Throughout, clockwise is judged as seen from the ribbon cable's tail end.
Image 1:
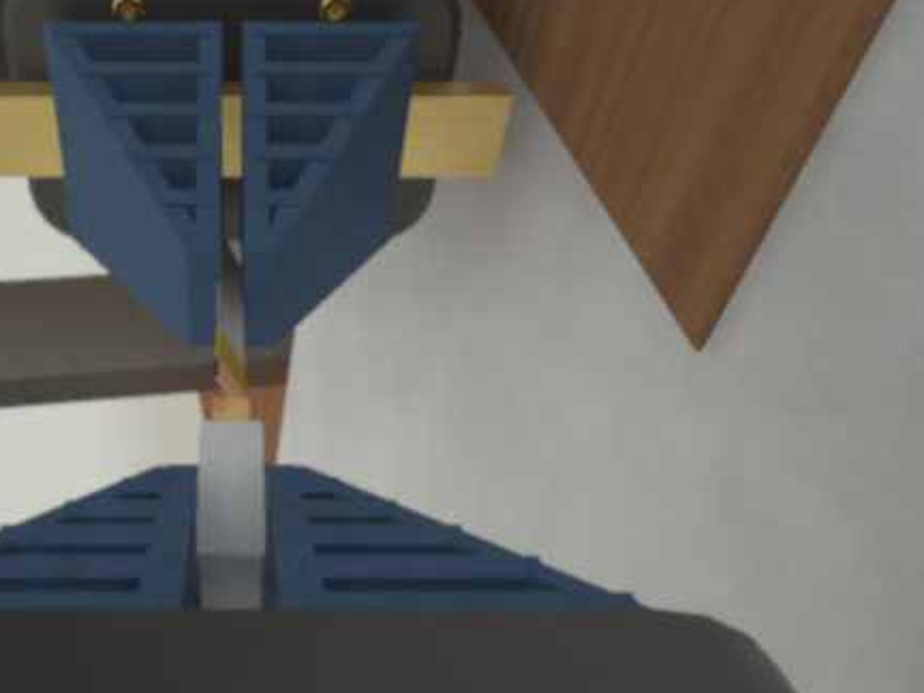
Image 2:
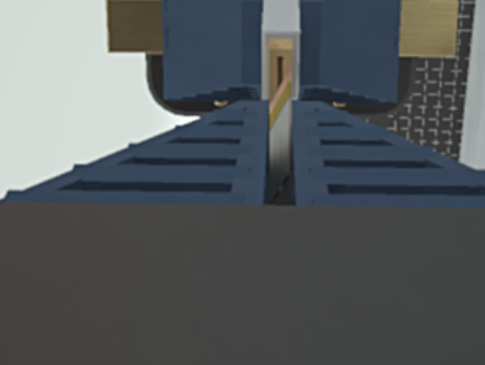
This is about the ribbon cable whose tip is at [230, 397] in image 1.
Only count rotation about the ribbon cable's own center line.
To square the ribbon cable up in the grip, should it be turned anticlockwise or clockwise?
Anticlockwise
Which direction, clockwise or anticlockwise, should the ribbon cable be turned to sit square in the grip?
Anticlockwise
